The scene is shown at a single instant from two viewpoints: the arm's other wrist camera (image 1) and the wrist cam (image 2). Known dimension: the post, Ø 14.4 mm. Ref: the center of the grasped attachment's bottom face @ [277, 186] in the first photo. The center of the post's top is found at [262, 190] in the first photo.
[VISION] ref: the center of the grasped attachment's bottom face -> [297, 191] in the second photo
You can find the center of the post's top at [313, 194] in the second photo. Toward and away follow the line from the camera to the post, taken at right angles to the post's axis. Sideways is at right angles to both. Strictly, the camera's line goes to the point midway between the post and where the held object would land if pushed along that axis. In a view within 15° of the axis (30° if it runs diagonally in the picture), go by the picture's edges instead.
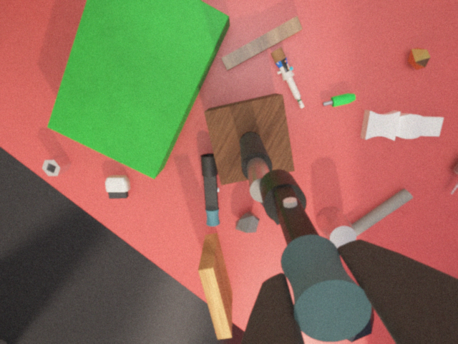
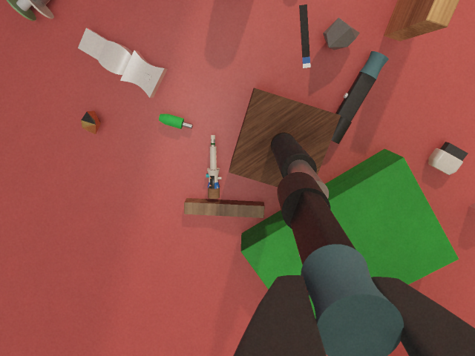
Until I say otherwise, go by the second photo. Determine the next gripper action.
Shift the grasped attachment 6 mm right and 5 mm away from the camera. Then push it straight on.

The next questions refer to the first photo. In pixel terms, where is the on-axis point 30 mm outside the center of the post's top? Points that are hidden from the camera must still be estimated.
[269, 213]

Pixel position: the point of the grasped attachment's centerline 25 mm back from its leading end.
[285, 204]

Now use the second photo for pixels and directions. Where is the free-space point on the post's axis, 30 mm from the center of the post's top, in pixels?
[329, 219]

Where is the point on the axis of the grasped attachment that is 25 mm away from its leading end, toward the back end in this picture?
[306, 211]

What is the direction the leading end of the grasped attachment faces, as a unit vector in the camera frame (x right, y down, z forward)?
[0.04, -0.28, 0.96]

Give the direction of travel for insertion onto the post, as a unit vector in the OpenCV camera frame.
[0.03, -0.27, 0.96]

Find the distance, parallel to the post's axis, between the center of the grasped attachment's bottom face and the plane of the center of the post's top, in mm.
0 mm

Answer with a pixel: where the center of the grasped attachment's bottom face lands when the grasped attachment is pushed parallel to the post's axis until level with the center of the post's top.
[297, 191]

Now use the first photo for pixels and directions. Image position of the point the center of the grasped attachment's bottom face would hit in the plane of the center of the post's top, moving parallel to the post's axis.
[277, 186]
